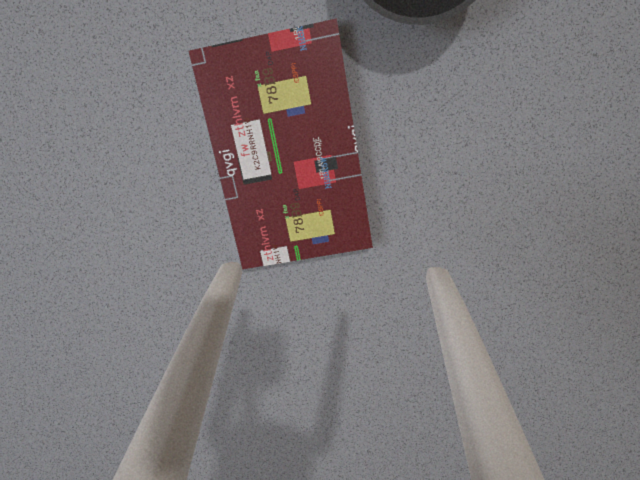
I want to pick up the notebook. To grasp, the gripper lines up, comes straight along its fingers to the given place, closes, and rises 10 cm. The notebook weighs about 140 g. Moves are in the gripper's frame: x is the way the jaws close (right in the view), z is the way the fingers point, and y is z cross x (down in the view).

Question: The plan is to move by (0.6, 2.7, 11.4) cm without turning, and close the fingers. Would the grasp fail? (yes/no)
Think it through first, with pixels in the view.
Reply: Open fingertips: (292, 172) and (397, 173)
Their height above the table: 3.0 cm
Way in: clear.
Between the pads: nothing. They close 1.8 cm short of it.
Answer: yes
